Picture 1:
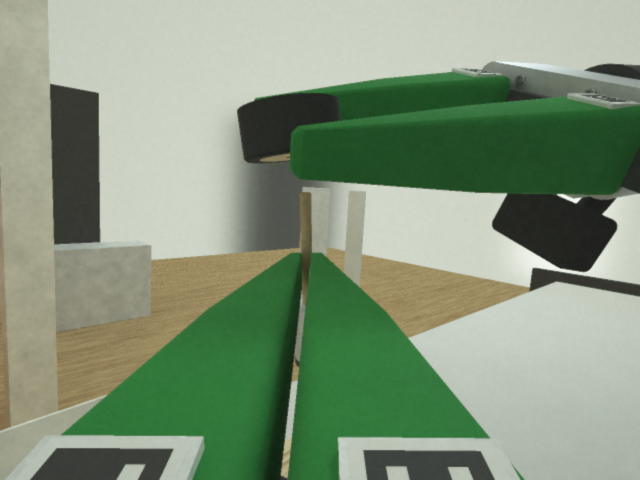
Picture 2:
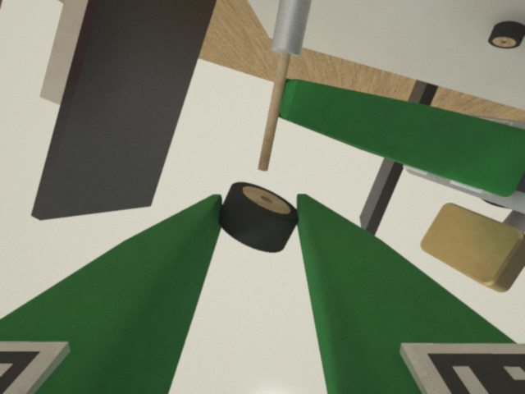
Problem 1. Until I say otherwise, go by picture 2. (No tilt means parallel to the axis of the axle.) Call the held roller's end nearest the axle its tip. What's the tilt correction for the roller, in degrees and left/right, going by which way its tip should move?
14° left
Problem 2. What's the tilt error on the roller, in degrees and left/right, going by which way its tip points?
14° right
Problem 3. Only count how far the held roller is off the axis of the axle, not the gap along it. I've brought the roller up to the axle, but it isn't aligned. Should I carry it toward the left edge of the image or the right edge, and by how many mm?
The left edge, 4.1 mm
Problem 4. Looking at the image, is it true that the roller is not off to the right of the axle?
No
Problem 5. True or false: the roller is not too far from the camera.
False
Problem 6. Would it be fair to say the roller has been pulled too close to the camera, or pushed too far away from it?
pushed
